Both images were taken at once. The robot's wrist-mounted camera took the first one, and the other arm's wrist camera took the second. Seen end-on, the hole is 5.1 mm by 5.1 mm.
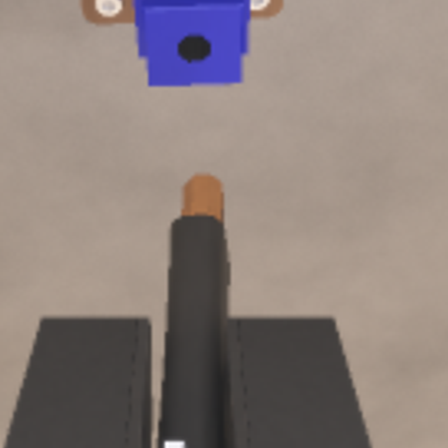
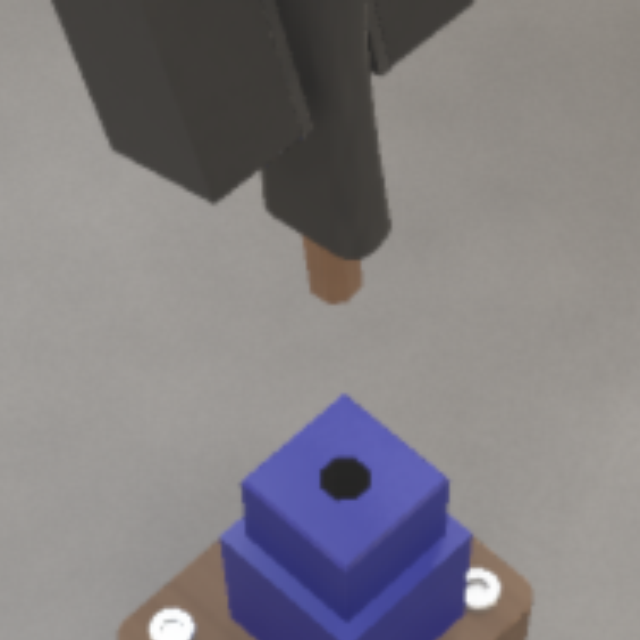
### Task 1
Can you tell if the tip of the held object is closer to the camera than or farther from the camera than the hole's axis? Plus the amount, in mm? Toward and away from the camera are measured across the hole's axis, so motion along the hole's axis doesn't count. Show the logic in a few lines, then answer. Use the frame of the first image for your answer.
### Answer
The first image: tip at [203, 184], hole at [194, 48]
The second image: tip at [336, 285], hole at [345, 478]
Let g be the gap along the axis, d the offset away from the first image's camera, and s the offset to the right in the first image
s ≈ 0.2 mm
In the first image it looks 16.3 mm out along the axis: 0.6 g + 0.8 d = 16.3
In the second image it looks 16.4 mm out along the axis: 0.55 g - 0.58 d + 0.6 s = 16.4
Solving: g = 28.5 mm, d = -1.0 mm
Answer: 1.0 mm closer
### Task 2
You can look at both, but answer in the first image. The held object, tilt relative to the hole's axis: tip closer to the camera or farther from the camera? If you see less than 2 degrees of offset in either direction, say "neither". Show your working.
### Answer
Tip at [203, 184]
30 mm back along its center line: [193, 435]
If it were straight, that would be at [218, 439]
The difference has a component of 3.4 px closer to the camera
At about 5.23 px/mm, that's 3.4 / 5.23 = 0.7 mm
Its back end leans asin(0.7 / 30) = 1° that way, so its tip points farther from the camera
Answer: neither
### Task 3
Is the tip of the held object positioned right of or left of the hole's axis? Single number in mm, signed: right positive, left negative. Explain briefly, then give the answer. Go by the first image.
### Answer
Tip at [203, 184], hole at [194, 48]
Gap along the axis ≈ 28.7 mm
Pushed straight in, it lands at [195, 43]
Its miss has a component of 1.5 px right
Scale that way ≈ 6.56 px/mm
Offset = 1.5 / 6.56 = 0.2 mm
Answer: +0.2
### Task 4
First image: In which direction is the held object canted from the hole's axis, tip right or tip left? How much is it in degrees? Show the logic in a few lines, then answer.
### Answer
Tip at [203, 184]
30 mm back along its center line: [193, 435]
If it were straight, that would be at [218, 439]
The difference has a component of 25.2 px left
At about 11.35 px/mm, that's 25.2 / 11.35 = 2.2 mm
Its back end leans asin(2.2 / 30) = 4° that way, so its tip points right
Answer: 4 degrees right
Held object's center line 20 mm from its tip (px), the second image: [315, 123]
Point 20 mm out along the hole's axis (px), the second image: [343, 355]
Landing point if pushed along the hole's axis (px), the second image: [340, 471]
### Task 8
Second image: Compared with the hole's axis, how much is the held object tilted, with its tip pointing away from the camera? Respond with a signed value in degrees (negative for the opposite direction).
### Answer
+2
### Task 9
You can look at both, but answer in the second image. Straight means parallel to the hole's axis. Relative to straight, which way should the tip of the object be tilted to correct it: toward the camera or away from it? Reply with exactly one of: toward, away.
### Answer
toward
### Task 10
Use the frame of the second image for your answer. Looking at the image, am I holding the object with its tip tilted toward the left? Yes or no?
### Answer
No
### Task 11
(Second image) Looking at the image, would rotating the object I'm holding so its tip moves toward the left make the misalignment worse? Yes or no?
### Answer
No
